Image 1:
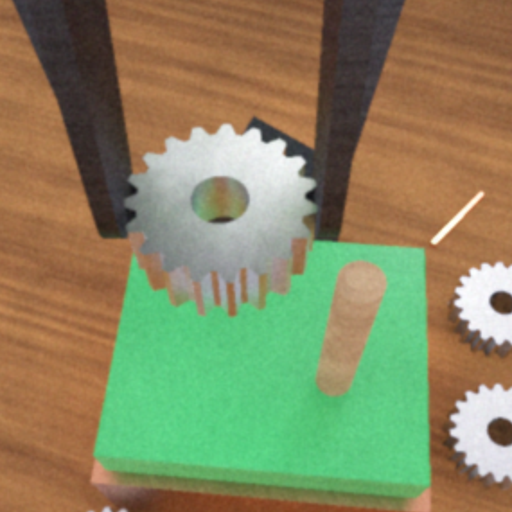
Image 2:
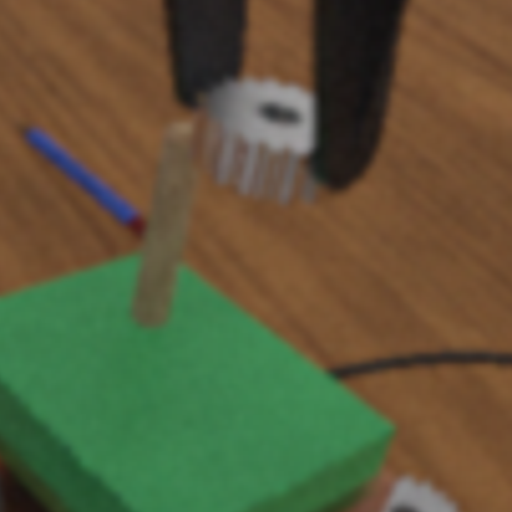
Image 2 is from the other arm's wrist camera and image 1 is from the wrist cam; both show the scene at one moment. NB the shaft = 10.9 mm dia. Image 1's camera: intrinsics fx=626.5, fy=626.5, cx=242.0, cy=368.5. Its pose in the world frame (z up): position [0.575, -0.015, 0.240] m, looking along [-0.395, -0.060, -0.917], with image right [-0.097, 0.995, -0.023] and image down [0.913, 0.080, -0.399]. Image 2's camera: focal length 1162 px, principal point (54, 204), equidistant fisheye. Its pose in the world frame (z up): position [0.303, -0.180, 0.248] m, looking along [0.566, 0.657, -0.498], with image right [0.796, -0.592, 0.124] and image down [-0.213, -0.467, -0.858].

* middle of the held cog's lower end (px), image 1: (223, 238)
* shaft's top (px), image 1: (363, 277)
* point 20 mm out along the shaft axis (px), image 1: (379, 220)
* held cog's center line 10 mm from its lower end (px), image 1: (221, 209)
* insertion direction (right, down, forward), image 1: [0.02, 0.40, 0.92]
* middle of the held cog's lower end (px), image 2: (267, 164)
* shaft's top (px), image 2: (187, 128)
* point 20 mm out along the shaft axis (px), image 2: (201, 55)
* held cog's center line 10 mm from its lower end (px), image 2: (276, 126)
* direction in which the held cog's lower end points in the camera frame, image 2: [-0.13, 0.86, 0.50]
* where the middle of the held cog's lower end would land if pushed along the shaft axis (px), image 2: (262, 186)
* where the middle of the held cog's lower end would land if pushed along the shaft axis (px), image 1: (225, 254)

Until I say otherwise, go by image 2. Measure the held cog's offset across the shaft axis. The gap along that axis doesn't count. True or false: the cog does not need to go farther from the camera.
False
